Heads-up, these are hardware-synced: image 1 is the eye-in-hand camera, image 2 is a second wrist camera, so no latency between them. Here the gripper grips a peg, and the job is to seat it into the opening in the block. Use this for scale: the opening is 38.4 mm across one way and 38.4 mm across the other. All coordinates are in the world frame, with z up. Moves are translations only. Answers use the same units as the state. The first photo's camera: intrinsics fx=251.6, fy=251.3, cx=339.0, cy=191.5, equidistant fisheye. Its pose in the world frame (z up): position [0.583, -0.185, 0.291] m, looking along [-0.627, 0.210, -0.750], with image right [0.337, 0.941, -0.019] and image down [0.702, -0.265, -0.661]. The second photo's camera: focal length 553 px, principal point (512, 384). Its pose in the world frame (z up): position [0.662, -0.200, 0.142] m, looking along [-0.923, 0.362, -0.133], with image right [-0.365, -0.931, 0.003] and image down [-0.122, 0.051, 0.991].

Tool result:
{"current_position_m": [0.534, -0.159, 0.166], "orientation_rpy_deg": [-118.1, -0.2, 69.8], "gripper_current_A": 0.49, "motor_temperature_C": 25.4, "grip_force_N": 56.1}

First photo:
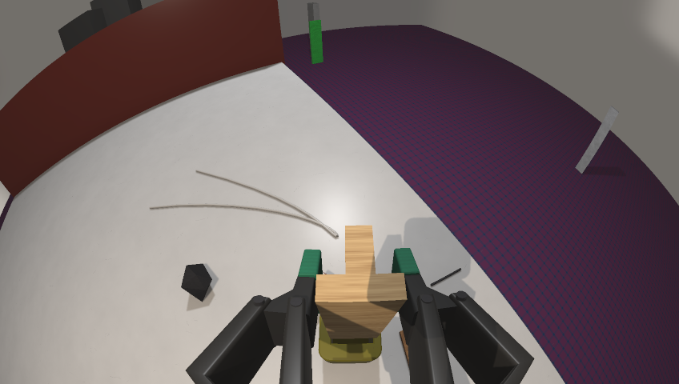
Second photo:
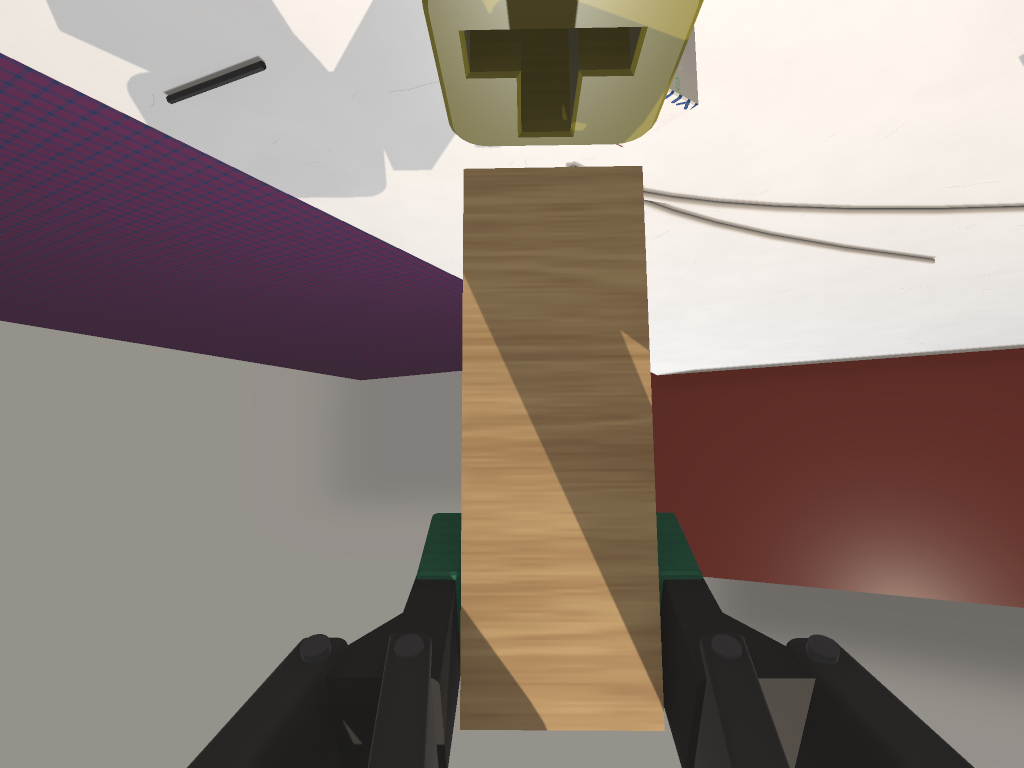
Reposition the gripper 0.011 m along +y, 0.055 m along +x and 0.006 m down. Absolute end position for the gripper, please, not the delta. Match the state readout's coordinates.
[0.589, -0.148, 0.160]
